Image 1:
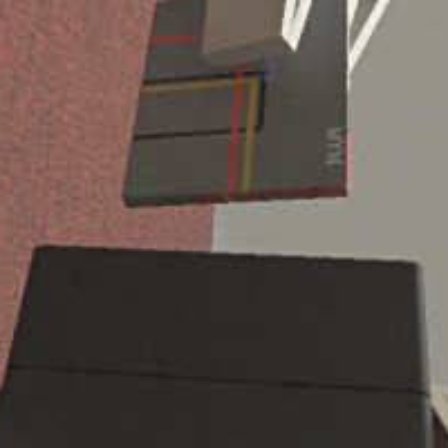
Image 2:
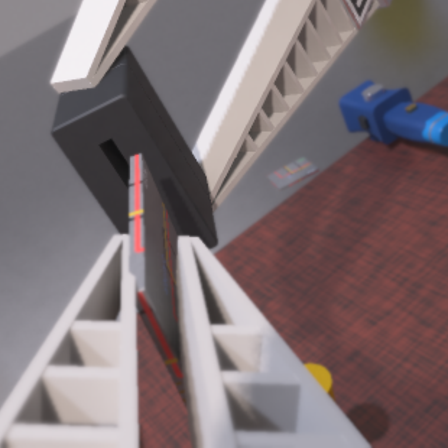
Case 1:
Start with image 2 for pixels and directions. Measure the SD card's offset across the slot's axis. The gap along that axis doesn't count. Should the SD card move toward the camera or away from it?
away
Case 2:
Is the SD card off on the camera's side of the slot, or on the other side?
the camera's side
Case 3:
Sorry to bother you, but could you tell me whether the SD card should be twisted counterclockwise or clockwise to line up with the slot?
Counterclockwise
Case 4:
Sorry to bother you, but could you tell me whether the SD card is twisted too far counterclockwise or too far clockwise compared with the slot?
Clockwise
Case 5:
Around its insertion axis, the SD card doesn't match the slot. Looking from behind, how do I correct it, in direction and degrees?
Counter-clockwise by 8°
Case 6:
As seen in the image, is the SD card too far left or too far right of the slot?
Too far right
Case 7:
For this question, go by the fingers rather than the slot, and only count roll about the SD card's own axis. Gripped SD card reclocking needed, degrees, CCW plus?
-22°
